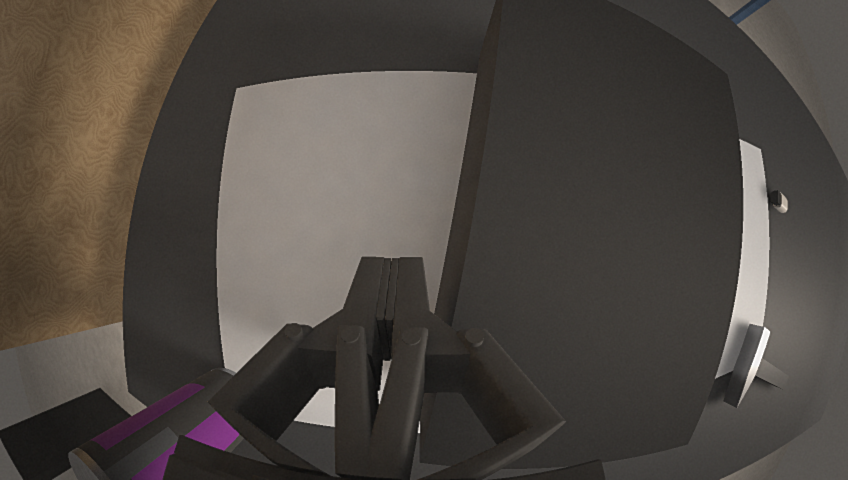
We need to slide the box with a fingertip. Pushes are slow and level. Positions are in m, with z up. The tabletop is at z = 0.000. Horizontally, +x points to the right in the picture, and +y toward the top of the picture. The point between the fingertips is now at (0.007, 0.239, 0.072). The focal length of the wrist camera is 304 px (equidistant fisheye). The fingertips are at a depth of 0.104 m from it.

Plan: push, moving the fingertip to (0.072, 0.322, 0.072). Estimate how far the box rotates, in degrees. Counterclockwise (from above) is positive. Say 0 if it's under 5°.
-13

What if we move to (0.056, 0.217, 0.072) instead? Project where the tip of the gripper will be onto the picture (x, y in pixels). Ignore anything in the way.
(528, 339)

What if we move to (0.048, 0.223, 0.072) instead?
(508, 326)

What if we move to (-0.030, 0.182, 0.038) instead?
(330, 384)

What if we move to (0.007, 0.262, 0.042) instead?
(400, 223)

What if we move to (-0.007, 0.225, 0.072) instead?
(355, 321)

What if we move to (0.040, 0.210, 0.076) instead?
(489, 363)

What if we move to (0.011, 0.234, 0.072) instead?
(407, 297)

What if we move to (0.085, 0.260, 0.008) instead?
(540, 231)
